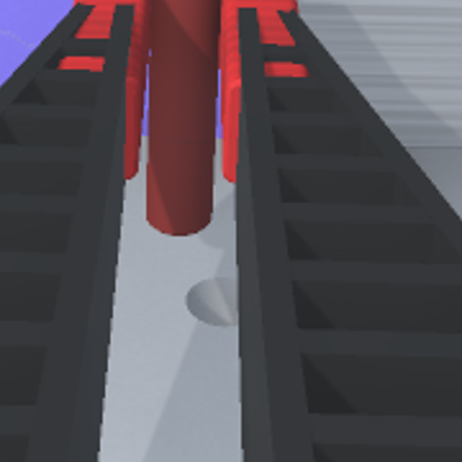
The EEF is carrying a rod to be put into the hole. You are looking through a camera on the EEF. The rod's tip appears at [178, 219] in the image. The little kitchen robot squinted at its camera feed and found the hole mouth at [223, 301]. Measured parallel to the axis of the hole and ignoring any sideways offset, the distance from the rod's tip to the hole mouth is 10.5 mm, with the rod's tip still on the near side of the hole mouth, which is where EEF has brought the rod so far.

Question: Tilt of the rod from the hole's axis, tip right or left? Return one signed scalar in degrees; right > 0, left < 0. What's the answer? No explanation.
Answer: 0

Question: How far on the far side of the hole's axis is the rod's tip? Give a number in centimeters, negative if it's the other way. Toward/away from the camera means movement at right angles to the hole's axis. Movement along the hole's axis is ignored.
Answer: 0.5
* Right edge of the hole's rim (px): [260, 302]
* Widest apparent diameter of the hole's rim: 75 px
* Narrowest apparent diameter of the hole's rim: 49 px
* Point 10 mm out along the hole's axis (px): [226, 242]
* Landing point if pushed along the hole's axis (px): [176, 279]
